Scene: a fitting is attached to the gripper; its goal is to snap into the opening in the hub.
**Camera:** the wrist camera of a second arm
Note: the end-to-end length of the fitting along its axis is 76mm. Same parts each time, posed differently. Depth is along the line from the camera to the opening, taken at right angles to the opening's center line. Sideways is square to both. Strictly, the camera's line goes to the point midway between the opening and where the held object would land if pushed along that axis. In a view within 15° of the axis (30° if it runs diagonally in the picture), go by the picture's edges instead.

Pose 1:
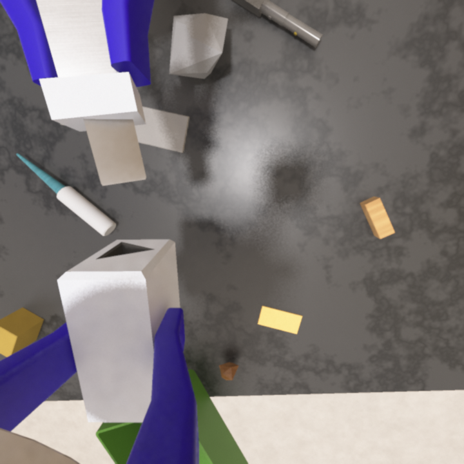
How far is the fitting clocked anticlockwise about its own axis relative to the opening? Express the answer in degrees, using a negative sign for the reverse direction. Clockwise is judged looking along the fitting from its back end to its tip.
13
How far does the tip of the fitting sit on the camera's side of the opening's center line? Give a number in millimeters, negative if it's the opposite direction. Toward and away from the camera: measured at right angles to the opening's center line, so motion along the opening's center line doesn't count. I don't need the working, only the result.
1
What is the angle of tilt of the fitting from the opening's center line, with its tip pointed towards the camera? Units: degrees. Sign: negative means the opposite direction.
3
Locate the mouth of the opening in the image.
(124, 249)
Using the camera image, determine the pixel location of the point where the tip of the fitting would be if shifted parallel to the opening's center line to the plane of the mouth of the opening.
(129, 249)
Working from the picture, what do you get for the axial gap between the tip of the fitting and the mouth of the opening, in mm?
30

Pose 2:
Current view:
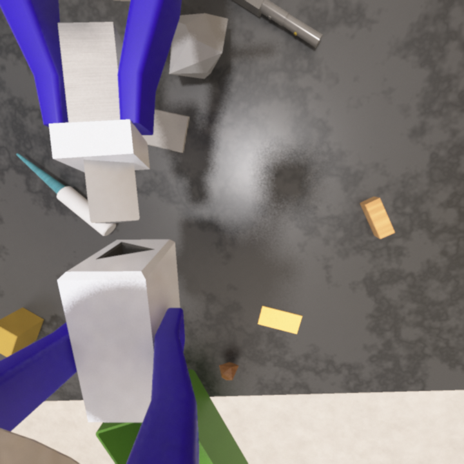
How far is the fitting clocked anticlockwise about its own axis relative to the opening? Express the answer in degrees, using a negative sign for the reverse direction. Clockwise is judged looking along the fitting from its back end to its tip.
7
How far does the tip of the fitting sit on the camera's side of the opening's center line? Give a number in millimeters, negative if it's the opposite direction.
5
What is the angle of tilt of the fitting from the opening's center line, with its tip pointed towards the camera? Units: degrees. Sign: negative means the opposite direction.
14
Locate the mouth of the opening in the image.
(124, 249)
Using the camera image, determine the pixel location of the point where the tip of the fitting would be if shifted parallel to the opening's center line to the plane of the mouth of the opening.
(118, 254)
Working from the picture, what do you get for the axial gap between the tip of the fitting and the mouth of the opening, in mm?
14

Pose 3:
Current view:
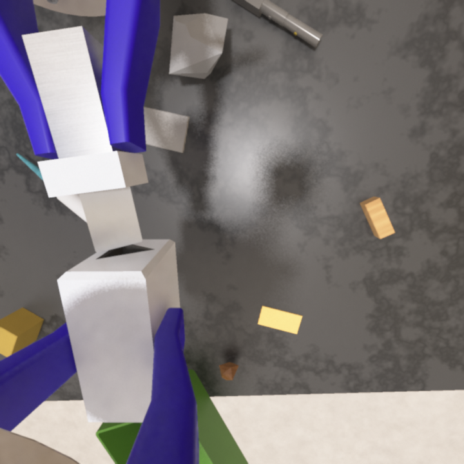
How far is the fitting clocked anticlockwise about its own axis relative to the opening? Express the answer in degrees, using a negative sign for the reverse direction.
1
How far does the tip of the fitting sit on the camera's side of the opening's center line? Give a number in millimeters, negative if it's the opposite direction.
4
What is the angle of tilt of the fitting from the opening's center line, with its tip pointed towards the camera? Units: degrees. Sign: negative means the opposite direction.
3
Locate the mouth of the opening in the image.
(124, 249)
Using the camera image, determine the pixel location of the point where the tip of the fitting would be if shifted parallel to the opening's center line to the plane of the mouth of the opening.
(120, 253)
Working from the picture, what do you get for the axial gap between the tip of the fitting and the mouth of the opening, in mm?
4

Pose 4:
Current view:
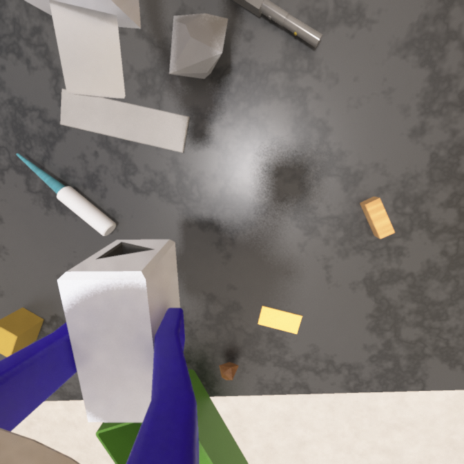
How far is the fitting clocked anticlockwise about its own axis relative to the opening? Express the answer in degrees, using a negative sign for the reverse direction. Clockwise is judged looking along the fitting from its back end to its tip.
1
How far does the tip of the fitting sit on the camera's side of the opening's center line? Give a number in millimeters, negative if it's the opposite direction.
5
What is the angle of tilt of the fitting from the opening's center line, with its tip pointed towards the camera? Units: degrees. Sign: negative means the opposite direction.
-11
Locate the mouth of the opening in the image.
(124, 249)
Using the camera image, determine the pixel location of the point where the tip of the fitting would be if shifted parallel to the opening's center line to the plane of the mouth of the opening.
(119, 254)
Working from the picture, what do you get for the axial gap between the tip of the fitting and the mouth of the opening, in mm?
61

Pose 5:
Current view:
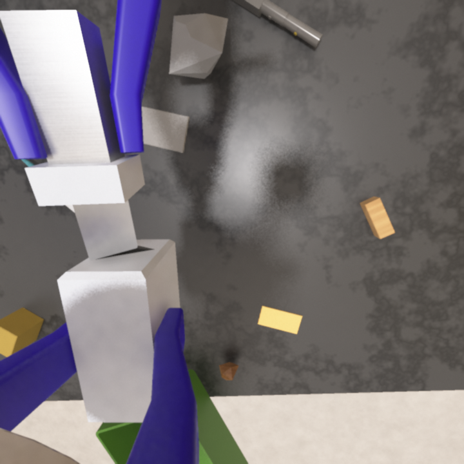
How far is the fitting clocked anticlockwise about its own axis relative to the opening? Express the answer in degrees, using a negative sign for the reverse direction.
3
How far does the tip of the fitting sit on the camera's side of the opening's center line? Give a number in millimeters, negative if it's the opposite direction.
6
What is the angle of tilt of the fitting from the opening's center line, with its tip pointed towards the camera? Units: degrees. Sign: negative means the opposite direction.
-9
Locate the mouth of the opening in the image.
(124, 249)
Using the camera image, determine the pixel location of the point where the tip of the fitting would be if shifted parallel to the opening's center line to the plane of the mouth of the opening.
(113, 255)
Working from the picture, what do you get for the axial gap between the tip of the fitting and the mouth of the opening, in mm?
3

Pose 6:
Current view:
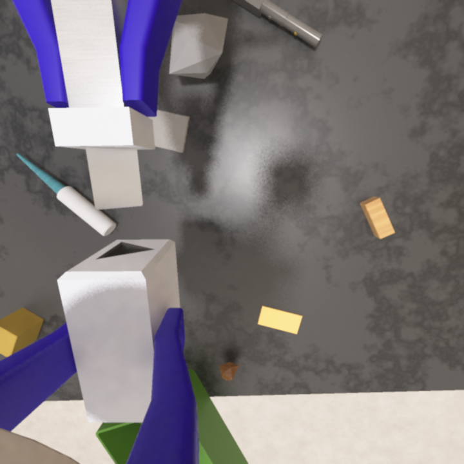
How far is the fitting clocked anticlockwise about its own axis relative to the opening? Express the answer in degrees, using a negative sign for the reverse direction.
0
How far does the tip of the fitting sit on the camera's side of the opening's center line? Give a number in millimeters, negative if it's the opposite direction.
0
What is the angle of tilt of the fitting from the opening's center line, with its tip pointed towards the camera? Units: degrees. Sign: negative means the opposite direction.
0
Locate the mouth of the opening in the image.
(124, 249)
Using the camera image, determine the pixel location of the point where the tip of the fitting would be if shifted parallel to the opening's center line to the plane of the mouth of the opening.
(124, 249)
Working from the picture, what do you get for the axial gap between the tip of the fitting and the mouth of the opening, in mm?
20

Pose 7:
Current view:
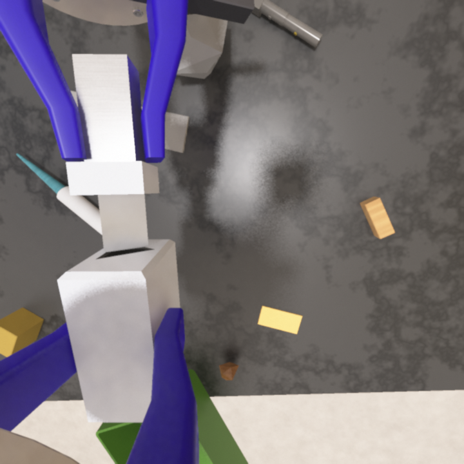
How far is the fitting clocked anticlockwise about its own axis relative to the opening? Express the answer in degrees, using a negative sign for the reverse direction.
4
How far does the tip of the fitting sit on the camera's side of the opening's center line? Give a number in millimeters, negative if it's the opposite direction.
0
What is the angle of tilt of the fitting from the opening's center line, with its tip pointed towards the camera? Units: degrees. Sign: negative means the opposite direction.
5
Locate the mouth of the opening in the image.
(124, 249)
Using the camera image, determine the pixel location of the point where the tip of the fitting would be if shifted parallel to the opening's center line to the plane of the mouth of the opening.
(125, 249)
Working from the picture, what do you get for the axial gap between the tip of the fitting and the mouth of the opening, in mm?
1

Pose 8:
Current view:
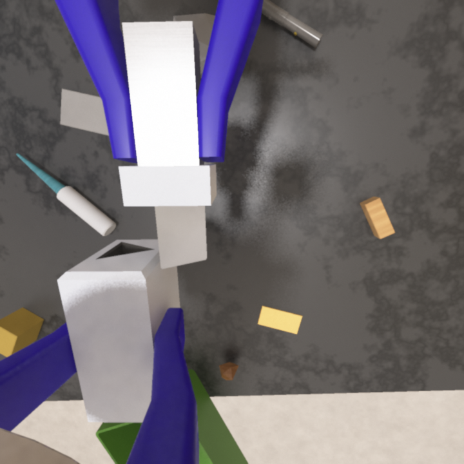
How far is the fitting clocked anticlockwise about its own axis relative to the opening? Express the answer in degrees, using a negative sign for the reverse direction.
0
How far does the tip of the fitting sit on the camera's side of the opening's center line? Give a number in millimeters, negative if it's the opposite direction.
23
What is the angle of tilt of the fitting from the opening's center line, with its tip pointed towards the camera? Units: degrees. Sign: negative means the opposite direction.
-1
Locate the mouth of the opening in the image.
(124, 249)
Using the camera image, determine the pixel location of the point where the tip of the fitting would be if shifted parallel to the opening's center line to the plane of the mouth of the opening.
(180, 260)
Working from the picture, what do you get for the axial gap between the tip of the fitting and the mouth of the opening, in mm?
0
